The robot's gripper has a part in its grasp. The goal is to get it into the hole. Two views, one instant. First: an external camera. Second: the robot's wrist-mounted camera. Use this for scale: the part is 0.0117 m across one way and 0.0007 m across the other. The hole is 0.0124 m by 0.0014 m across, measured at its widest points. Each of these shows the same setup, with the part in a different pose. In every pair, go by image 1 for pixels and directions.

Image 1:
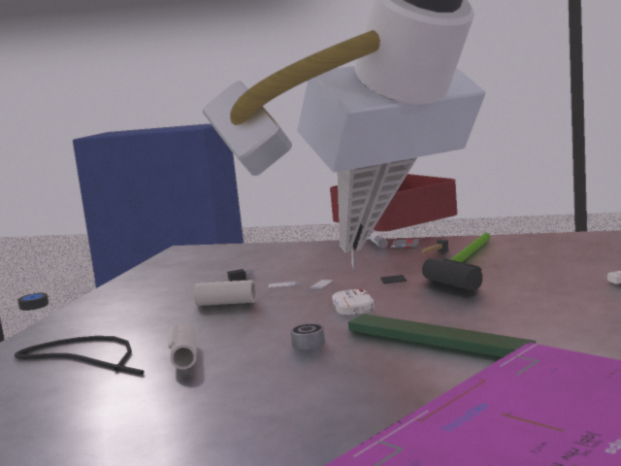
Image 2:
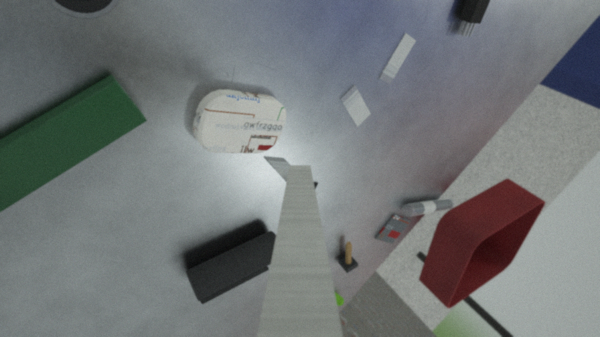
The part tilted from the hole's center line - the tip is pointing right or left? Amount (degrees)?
0°
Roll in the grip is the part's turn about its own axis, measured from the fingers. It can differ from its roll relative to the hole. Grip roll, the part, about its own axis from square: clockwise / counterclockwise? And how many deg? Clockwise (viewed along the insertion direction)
clockwise, 28°
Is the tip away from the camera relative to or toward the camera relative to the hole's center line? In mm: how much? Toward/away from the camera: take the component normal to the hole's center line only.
toward, 5.3 mm
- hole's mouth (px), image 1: (355, 292)

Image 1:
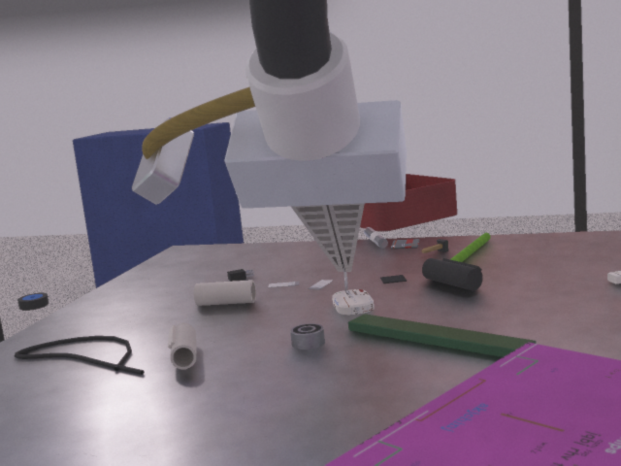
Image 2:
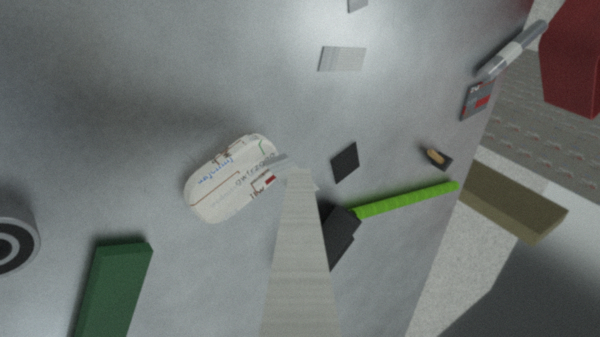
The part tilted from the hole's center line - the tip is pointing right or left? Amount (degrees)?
0°
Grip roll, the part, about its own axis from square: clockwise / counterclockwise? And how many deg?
0°
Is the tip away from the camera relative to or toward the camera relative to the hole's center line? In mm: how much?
away, 7.8 mm
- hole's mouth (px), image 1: (355, 292)

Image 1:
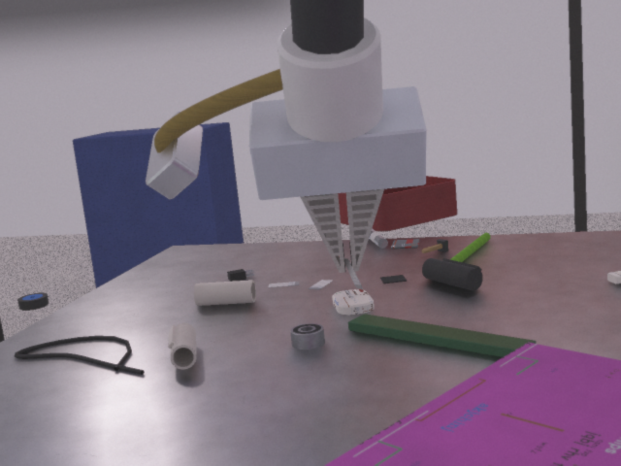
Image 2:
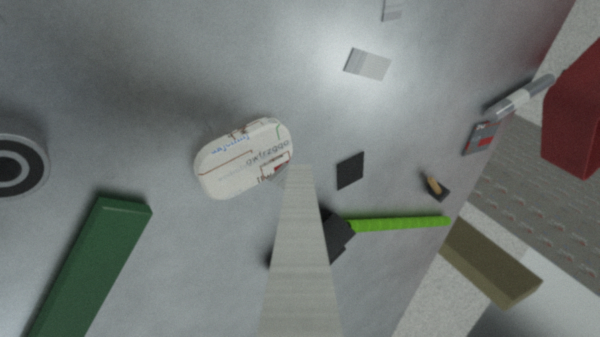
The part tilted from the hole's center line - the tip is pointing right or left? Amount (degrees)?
right, 19°
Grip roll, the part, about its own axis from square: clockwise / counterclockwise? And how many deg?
counterclockwise, 26°
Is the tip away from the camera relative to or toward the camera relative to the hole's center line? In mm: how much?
away, 0.4 mm
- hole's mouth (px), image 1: (355, 292)

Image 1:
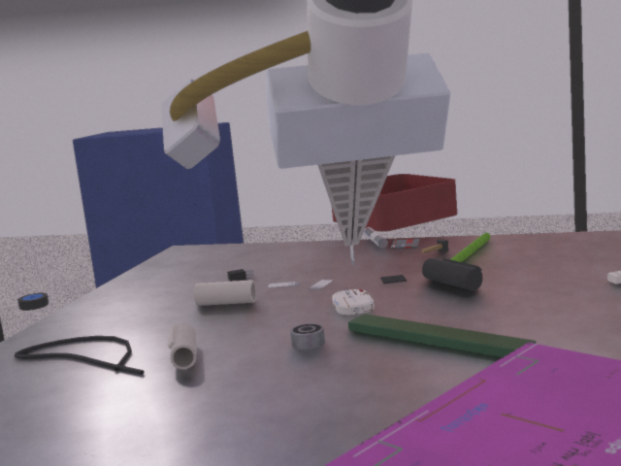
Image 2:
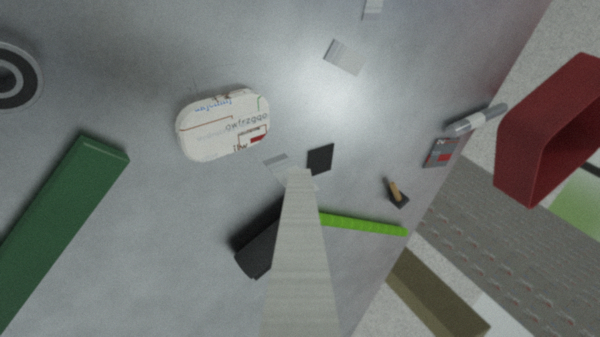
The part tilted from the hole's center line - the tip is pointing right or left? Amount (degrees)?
0°
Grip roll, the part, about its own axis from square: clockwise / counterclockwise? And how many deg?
0°
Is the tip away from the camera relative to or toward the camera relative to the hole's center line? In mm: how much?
0.0 mm
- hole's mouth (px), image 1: (355, 292)

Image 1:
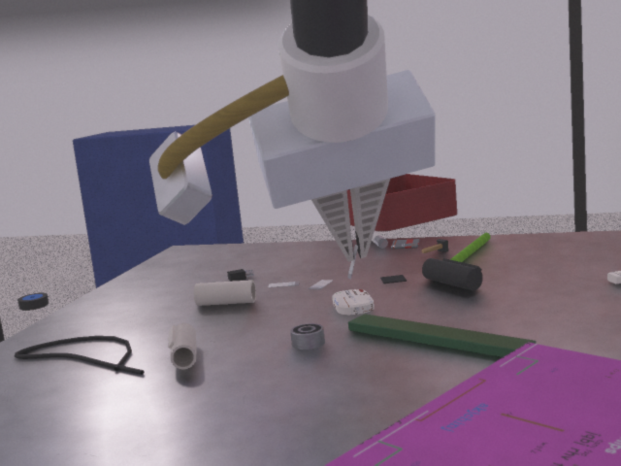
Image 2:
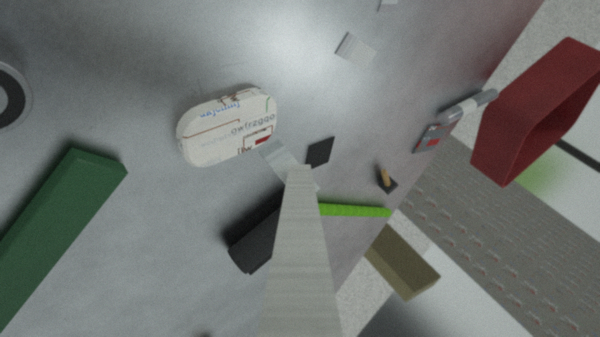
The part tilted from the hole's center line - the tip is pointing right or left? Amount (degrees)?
left, 18°
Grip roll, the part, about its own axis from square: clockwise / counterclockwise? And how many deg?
counterclockwise, 4°
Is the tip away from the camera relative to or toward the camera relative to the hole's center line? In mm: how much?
toward, 2.5 mm
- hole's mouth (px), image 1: (355, 292)

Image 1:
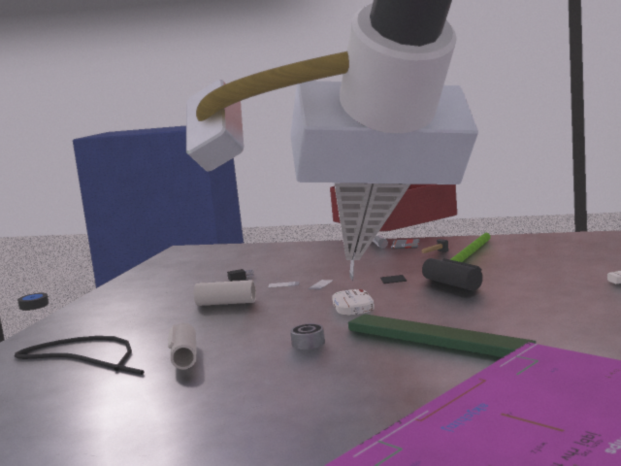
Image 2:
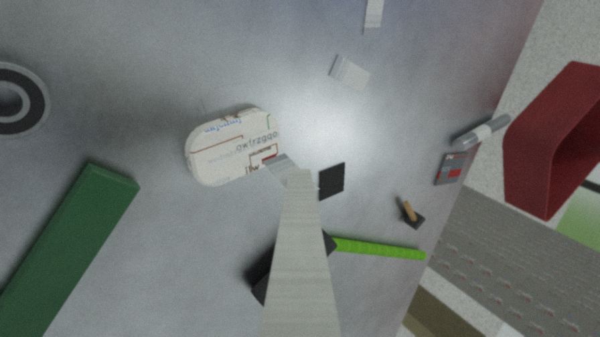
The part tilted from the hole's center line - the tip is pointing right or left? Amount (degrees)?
left, 8°
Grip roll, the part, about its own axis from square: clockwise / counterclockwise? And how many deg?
0°
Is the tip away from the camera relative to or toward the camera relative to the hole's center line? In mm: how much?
toward, 0.6 mm
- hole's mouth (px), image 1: (355, 292)
